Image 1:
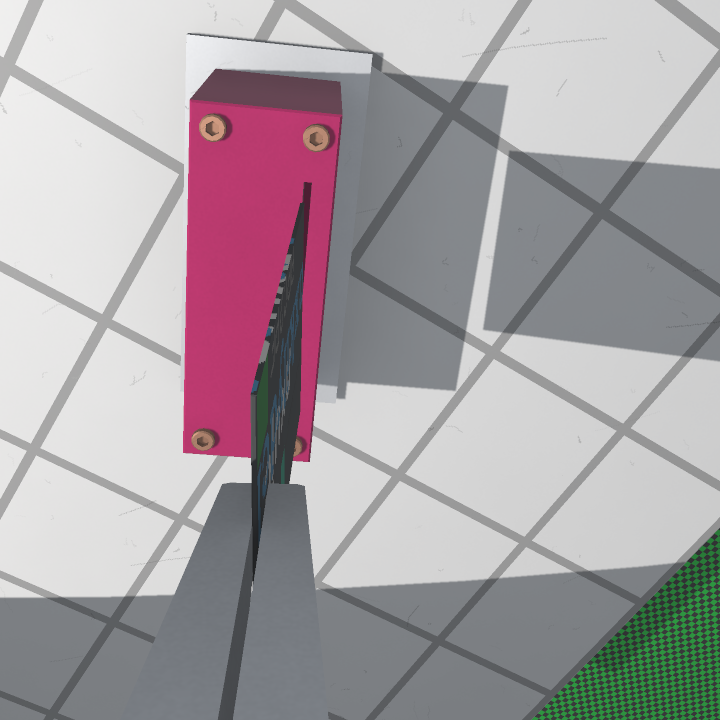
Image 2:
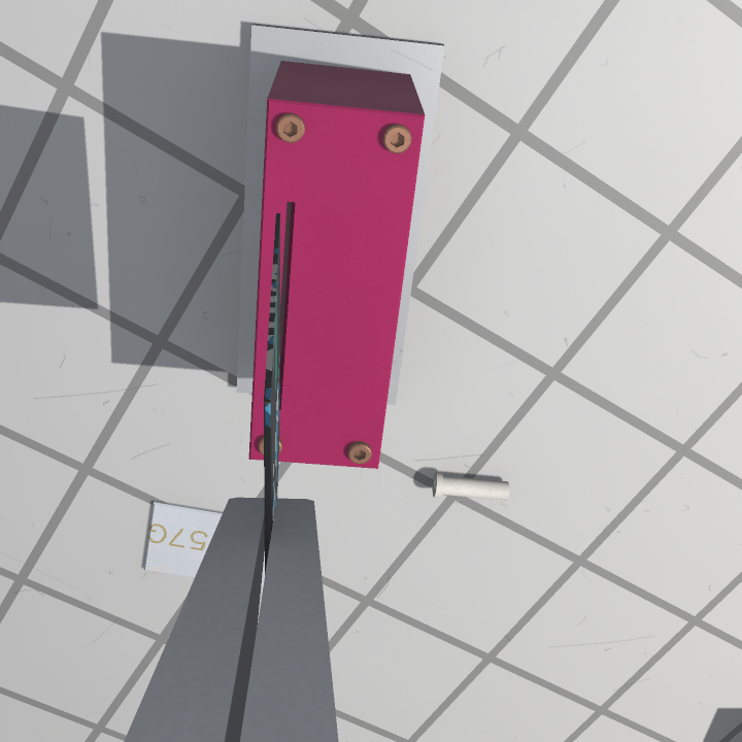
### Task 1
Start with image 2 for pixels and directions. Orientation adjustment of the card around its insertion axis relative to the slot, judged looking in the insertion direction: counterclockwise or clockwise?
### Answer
clockwise
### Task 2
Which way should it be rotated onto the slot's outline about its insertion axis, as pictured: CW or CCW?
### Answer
CW
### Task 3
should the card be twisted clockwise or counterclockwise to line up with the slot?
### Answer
clockwise
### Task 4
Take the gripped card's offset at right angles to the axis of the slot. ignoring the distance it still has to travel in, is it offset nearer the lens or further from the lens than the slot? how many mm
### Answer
nearer the lens, 1.0 mm
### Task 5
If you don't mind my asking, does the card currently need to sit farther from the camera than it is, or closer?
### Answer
farther
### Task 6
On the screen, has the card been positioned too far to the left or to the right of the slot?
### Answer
It has been positioned too far to the left.
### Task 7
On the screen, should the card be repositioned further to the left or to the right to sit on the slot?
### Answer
It should be repositioned further to the right.
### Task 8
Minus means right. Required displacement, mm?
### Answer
-0.8 mm
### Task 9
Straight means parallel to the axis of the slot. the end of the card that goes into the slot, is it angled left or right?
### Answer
left
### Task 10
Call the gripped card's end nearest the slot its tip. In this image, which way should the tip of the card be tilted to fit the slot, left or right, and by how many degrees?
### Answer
Right, 2.5 degrees
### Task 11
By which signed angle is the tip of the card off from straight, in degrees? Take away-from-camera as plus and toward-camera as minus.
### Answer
+1.9°
